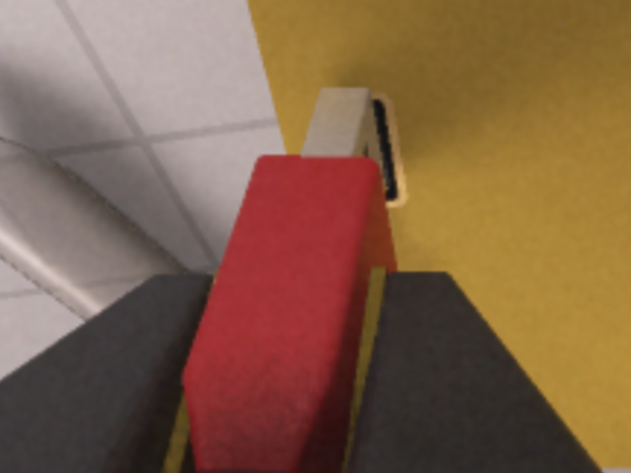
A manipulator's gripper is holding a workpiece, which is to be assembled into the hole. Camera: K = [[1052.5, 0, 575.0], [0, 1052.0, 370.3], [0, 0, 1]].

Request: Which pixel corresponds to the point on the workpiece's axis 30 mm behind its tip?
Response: (293, 385)
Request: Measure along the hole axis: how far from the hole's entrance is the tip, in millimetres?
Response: 1.3 mm
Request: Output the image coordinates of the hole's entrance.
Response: (367, 152)
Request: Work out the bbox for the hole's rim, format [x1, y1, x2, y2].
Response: [331, 99, 399, 200]
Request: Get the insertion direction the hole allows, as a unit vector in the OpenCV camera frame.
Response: [-0.02, -0.77, 0.63]
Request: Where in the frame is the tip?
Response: (355, 139)
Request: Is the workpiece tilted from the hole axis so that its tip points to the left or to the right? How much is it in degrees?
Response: Right, 3°
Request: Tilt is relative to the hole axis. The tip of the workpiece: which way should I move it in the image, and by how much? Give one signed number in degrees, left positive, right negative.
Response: 3°
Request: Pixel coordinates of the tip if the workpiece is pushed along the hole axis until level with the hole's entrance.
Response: (357, 130)
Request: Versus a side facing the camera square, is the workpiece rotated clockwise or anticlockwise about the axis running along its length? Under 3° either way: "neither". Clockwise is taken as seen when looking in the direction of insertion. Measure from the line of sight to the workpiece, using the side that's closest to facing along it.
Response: Anticlockwise
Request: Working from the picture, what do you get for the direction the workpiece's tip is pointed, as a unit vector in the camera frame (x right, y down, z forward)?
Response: [0.02, -0.77, 0.64]
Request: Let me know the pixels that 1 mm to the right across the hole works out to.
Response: 10.5
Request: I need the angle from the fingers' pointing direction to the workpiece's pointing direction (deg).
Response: 3°
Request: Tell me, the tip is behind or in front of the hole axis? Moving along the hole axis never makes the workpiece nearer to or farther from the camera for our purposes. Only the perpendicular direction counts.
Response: In front
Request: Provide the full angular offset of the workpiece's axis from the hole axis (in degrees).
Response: 3°
